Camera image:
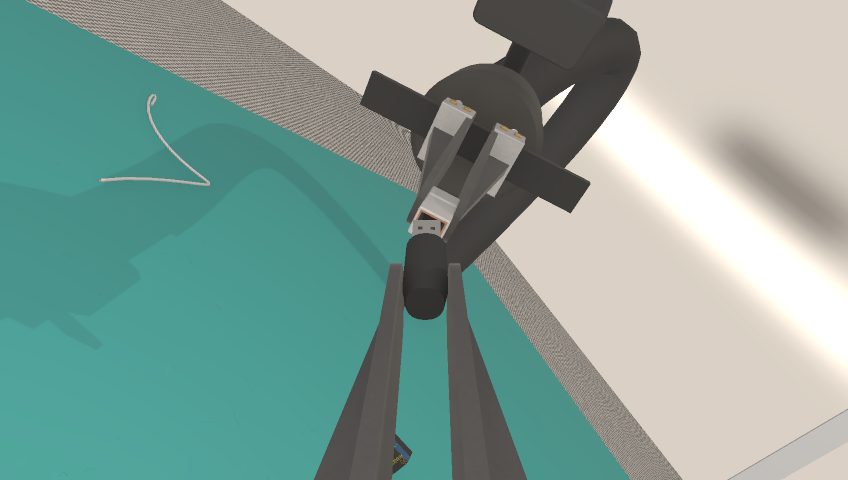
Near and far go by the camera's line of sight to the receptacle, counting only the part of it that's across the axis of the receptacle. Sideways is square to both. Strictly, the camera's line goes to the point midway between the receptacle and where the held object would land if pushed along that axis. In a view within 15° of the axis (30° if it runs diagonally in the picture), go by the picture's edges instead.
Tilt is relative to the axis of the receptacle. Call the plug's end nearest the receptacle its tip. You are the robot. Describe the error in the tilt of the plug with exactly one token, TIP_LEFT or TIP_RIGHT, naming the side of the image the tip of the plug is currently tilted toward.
TIP_LEFT

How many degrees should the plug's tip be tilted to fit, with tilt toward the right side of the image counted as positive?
12°

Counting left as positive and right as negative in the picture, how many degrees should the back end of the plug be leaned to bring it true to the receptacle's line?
12°

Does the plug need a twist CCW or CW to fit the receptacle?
It needs a 24° twist CW.

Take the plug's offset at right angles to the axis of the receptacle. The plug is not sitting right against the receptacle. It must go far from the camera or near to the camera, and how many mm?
Far from the camera, by 5 mm.
